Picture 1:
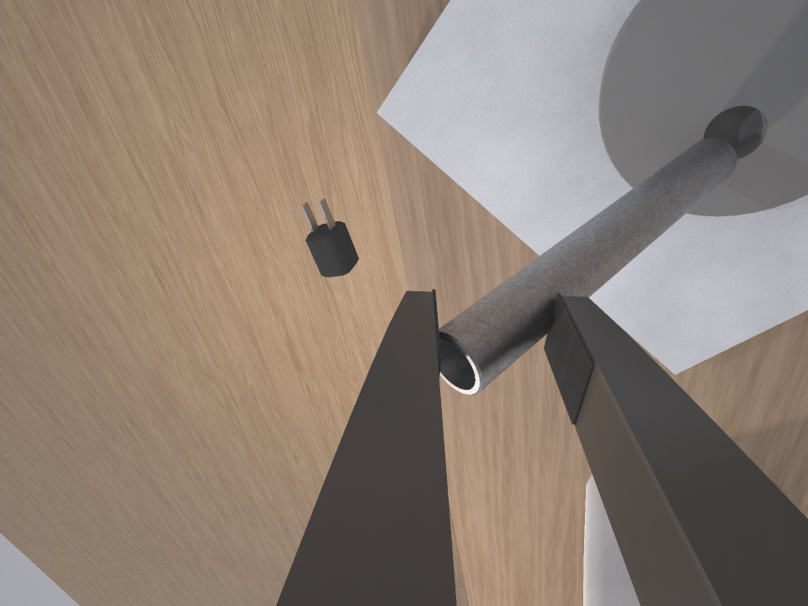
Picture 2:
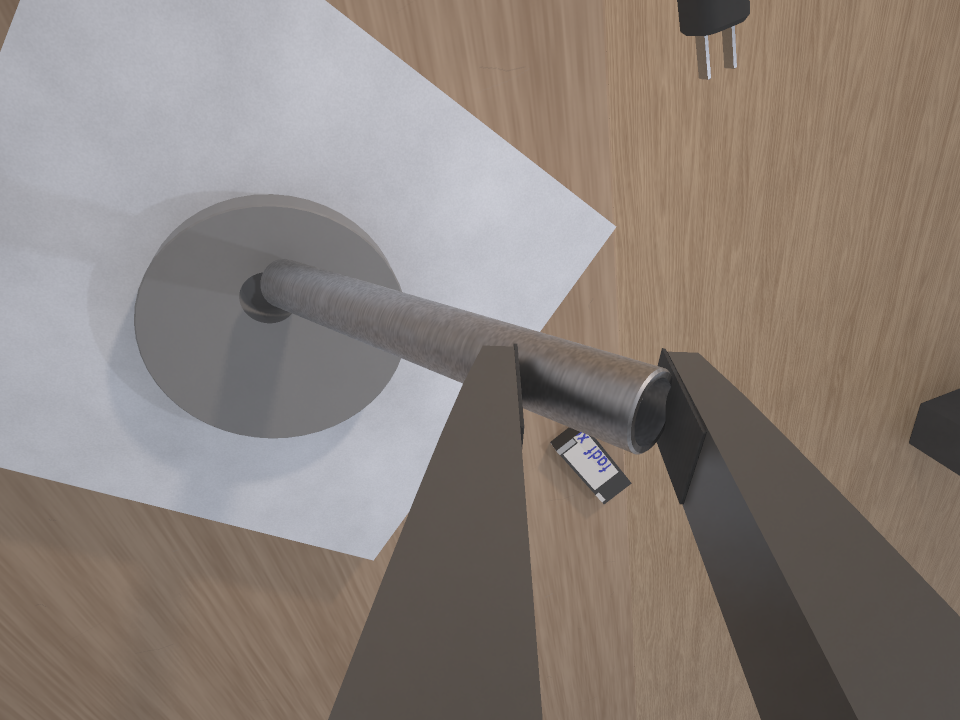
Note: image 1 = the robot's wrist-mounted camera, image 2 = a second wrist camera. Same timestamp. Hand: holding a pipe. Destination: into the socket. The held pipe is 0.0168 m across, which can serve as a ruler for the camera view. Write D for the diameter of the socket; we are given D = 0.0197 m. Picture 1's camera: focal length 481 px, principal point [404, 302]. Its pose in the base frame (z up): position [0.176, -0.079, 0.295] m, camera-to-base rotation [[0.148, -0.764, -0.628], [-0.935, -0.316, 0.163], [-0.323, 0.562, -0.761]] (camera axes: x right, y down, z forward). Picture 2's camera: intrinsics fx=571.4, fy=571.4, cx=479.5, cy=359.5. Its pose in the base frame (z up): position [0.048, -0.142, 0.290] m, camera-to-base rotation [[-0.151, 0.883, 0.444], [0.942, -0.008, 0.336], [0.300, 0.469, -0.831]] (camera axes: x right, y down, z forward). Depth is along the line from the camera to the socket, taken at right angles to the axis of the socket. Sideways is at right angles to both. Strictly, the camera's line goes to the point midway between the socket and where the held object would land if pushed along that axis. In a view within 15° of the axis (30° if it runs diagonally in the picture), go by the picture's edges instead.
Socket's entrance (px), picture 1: [734, 134]
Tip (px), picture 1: [710, 160]
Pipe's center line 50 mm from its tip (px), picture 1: [643, 213]
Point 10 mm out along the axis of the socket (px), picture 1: [740, 142]
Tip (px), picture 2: [284, 283]
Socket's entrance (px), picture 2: [268, 298]
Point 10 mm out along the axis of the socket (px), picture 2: [268, 309]
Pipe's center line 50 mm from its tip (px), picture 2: [370, 313]
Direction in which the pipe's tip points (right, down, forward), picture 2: [-0.72, -0.26, 0.65]
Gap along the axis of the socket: 8.0 mm
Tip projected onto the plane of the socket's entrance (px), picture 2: [283, 275]
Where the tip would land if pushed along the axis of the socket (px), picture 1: [707, 153]
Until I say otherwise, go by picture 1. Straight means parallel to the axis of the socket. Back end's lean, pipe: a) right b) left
b
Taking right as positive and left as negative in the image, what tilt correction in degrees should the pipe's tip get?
-24°
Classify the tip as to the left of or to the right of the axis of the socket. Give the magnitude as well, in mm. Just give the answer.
Left, 10.1 mm
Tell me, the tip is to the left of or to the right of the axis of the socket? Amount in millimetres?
Left, 10.1 mm
